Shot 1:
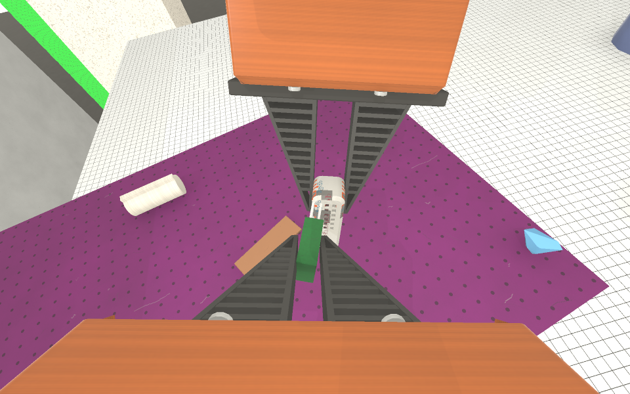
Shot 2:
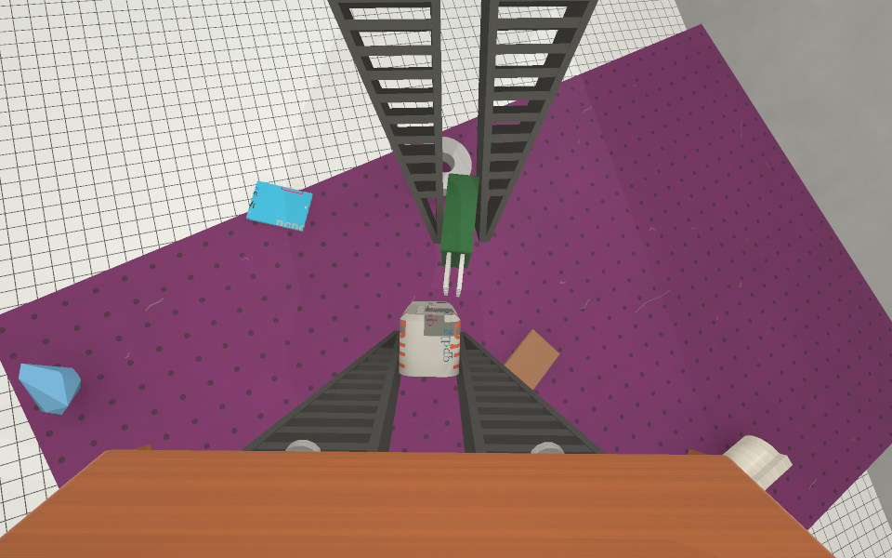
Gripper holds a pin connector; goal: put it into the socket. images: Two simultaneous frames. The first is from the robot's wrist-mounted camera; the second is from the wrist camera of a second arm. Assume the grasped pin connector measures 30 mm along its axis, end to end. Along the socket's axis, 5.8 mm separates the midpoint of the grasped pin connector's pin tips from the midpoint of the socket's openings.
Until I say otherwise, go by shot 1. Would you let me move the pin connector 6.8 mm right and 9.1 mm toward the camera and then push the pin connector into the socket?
No. That move goes the wrong way. Tilt the pin connector's back end 5° right and 10° toward the camera, pivoting on its tip. Turn it 3° counterclockwise, as seen from its back end. Move the pin connector 6.8 mm right and 9.1 mm away from the camera. Then guide it straight in.

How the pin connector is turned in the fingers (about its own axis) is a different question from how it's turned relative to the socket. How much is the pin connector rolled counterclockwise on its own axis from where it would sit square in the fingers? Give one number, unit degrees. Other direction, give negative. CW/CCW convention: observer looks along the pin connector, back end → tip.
-2
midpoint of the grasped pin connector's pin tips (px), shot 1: (315, 213)
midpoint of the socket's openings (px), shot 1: (329, 217)
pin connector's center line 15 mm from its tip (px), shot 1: (310, 241)
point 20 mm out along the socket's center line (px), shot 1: (328, 250)
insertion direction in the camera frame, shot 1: [0.06, -0.70, 0.71]
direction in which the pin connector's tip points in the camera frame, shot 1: [0.15, -0.81, 0.57]
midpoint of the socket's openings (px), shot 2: (426, 309)
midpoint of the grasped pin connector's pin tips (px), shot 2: (452, 292)
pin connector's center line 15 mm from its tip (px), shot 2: (457, 239)
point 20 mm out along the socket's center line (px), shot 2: (428, 242)
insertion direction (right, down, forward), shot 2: [-0.03, 1.00, 0.03]
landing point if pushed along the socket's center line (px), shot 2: (451, 313)
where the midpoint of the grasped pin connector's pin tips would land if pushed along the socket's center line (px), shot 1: (316, 204)

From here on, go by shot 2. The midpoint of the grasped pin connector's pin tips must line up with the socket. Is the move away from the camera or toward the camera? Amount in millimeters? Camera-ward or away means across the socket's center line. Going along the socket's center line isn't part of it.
8.8 mm away

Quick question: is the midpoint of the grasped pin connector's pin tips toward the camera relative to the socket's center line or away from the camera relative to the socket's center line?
toward

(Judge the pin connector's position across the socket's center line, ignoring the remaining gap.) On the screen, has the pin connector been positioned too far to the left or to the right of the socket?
It has been positioned too far to the right.

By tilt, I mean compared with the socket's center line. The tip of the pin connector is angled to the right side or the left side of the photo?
It is angled to the left side.

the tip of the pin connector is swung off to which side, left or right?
left
